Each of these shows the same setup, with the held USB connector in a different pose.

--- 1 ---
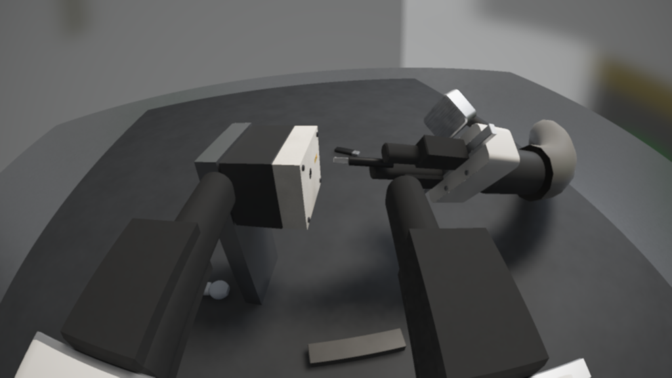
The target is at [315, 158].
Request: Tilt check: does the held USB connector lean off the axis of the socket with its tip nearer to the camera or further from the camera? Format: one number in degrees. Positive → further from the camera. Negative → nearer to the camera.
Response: -3

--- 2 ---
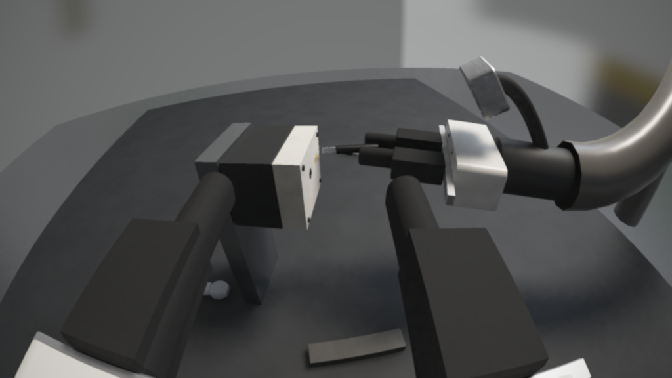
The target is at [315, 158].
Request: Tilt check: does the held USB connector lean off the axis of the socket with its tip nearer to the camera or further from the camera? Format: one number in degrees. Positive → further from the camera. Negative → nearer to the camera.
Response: -8

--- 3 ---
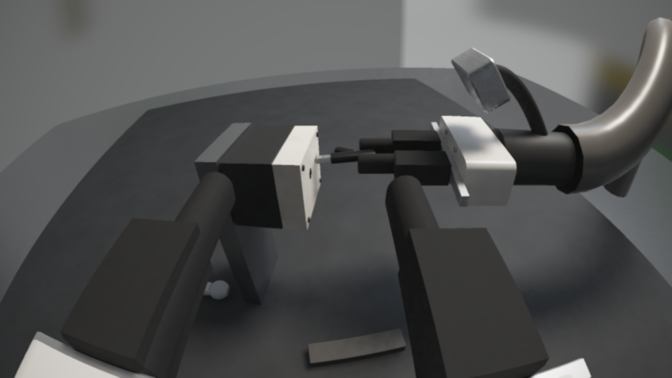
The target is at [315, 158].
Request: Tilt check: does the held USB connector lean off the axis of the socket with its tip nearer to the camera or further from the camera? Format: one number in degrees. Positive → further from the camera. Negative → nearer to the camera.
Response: -6

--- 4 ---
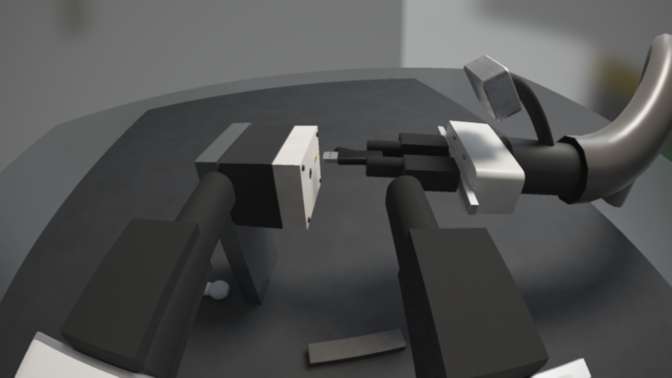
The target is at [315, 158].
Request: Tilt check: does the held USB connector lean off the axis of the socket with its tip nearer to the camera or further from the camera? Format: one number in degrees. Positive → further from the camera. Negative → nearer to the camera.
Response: -2

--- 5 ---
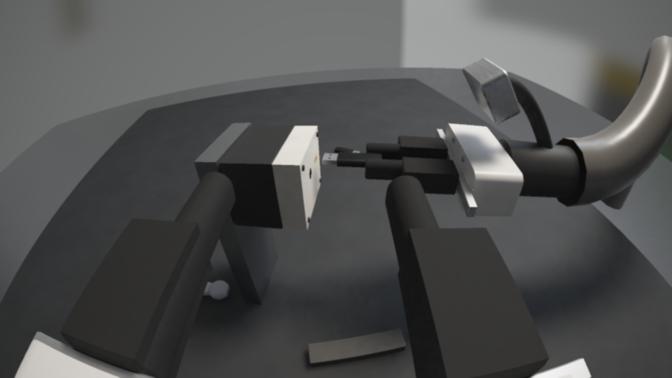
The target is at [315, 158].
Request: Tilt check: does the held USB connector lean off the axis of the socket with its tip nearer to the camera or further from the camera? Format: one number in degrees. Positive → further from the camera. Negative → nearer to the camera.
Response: 0

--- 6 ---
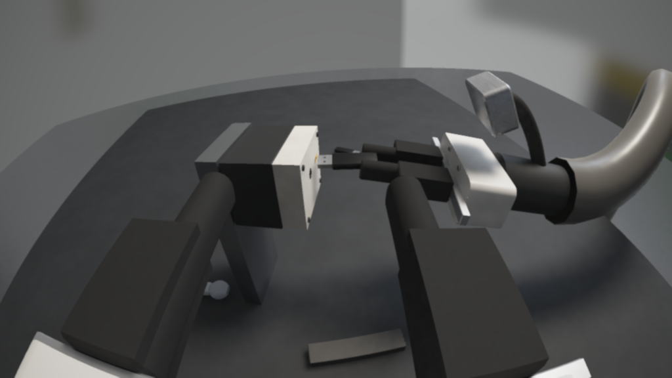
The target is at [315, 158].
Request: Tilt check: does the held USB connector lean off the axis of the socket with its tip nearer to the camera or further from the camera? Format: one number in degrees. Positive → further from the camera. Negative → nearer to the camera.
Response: -5

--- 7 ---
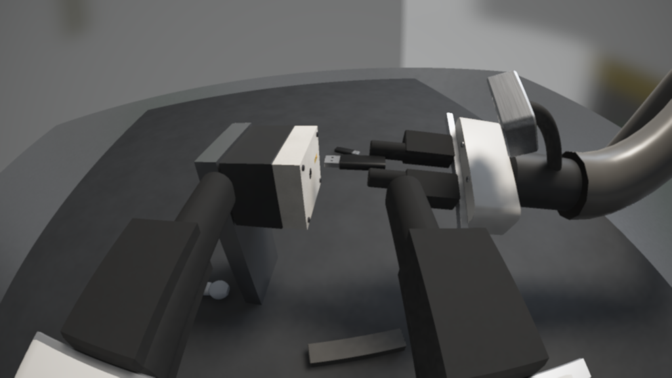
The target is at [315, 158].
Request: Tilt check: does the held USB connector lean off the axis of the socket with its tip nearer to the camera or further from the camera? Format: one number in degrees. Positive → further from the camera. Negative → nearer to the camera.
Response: 0

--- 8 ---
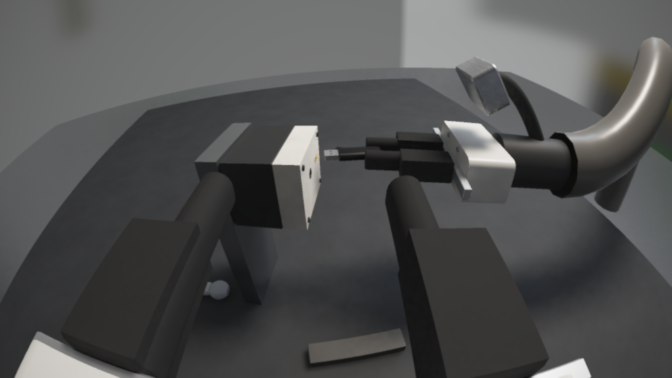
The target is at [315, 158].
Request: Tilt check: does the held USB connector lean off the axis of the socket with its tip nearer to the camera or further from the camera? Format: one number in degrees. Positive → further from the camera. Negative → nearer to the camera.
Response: -11
